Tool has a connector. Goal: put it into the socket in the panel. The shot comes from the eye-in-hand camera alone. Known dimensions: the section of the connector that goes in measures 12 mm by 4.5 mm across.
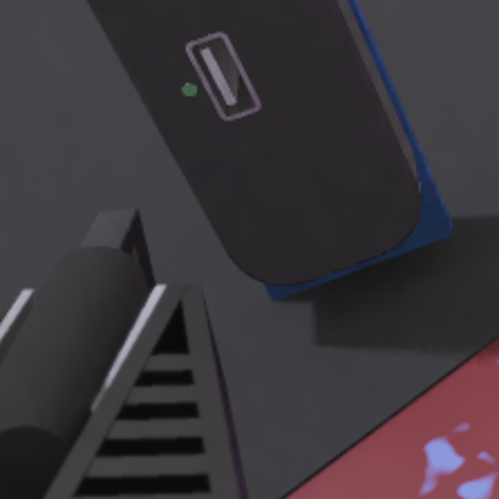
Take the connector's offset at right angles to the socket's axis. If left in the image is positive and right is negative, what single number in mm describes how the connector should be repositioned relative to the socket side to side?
-8.0 mm
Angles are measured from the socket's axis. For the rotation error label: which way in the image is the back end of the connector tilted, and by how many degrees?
Left, 5°
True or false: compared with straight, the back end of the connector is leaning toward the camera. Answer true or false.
true
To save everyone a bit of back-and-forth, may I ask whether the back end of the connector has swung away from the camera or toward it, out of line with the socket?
Toward
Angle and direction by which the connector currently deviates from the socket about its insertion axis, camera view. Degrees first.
14° clockwise
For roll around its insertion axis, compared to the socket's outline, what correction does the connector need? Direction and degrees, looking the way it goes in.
Counterclockwise 14°
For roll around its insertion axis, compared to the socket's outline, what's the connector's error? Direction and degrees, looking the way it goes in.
Clockwise 14°
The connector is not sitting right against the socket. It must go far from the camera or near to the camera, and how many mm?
Near to the camera, by 4.5 mm.
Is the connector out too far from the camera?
Yes
